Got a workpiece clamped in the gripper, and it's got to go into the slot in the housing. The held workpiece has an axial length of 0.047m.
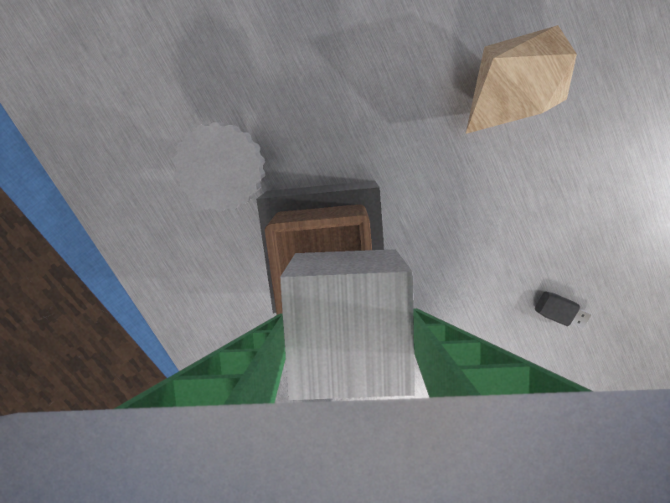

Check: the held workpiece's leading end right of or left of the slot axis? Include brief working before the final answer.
Leading end at [347, 299], slot at [321, 269]
Gap along the axis ≈ 44.9 mm
Pushed straight in, it lands at [346, 269]
Its miss has a component of 24.5 px right
Scale that way ≈ 1.86 px/mm
Offset = 24.5 / 1.86 = 13.2 mm
So: Right
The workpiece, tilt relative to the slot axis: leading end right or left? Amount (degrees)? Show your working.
Leading end at [347, 299]
30 mm back along its center line: [348, 321]
If it were straight, that would be at [348, 329]
The difference has a component of 0.6 px left
At about 2.68 px/mm, that's 0.6 / 2.68 = 0.2 mm
Its tail end leans asin(0.2 / 30) = 0° that way
So: 0°
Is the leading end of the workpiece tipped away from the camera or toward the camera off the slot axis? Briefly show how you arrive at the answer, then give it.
If it were straight, the workpiece would be seen about 21° from end-on
It's seen about 15° from end-on
Its tail end leans 21 - 15 = 6° toward the camera, so its leading end points away from the camera
So: Away
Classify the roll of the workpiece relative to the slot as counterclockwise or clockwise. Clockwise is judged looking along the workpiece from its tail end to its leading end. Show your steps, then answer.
Across its leading end, its midline runs from [298, 301] to [396, 297]
Matched to the slot, that would run from [298, 304] to [396, 295]
So it's rolled about 3° clockwise
So: Clockwise
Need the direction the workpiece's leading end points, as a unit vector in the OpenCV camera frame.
[0.01, -0.16, 0.99]
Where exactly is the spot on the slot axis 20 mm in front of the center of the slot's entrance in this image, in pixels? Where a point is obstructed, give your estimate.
[320, 281]
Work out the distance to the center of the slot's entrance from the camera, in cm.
23.7 cm
